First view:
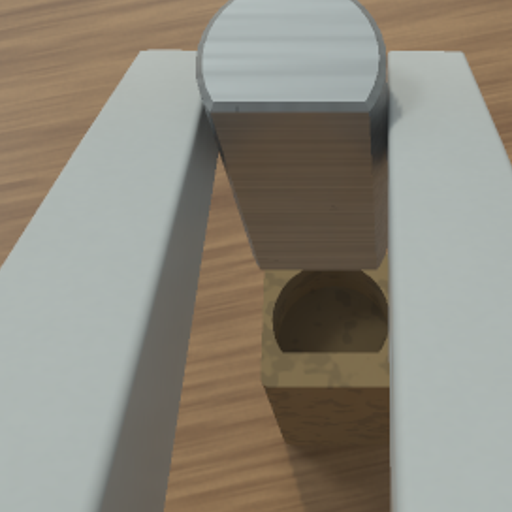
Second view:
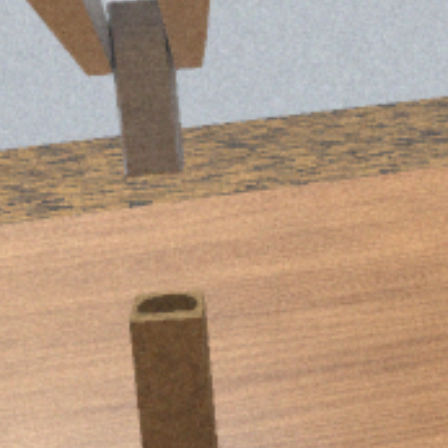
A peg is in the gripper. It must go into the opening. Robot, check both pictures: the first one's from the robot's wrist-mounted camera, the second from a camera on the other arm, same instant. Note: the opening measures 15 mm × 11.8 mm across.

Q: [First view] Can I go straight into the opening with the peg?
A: Yes. It's lined up and straight, so slide it straight in.
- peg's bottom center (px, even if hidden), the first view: (319, 233)
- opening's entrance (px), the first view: (331, 319)
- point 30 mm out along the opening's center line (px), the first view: (321, 245)
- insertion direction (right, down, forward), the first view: [0.00, 0.38, 0.92]
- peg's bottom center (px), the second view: (155, 171)
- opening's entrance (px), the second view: (167, 305)
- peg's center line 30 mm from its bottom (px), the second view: (141, 46)
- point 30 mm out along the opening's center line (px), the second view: (156, 185)
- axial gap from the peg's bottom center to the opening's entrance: 33.5 mm
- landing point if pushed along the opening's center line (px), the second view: (167, 305)
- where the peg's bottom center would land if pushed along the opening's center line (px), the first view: (331, 317)
